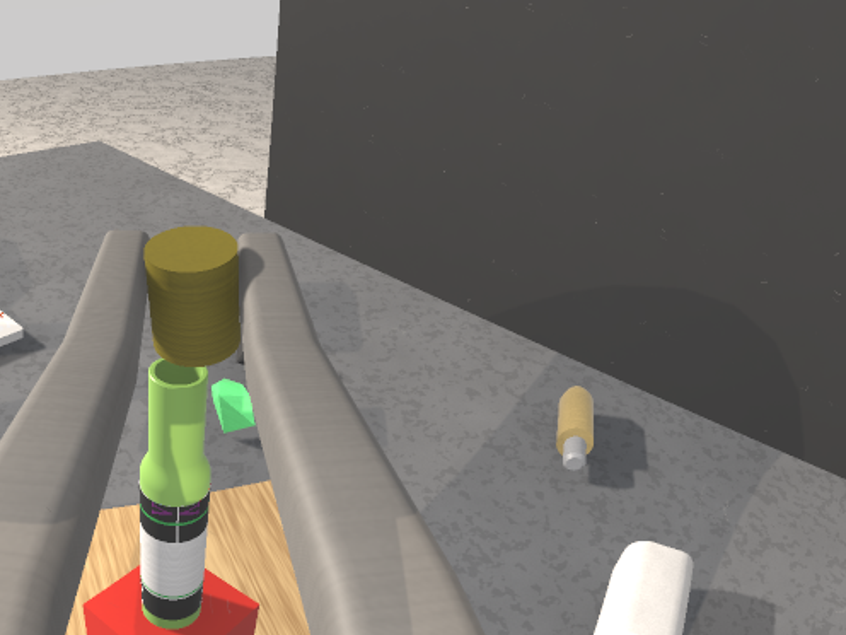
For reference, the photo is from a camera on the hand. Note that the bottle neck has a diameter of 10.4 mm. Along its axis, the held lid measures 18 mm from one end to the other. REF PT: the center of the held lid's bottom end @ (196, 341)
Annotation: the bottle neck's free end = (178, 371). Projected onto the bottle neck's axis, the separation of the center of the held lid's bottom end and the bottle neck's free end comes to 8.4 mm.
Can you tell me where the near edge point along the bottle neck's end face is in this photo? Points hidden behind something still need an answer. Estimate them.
(177, 388)
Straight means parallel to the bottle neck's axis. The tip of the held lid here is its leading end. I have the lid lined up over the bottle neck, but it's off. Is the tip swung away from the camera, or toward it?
Away from the camera.
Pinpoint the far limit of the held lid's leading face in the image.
(197, 316)
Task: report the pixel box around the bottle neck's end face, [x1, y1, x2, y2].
[148, 354, 208, 388]
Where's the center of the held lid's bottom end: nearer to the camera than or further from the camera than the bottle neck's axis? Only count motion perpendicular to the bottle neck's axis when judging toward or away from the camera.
Nearer
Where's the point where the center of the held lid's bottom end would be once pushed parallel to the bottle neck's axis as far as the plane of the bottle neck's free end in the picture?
(194, 382)
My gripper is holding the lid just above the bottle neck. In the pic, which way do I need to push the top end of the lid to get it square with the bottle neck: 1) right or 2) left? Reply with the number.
1
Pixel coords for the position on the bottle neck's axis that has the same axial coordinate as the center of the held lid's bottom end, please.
(179, 330)
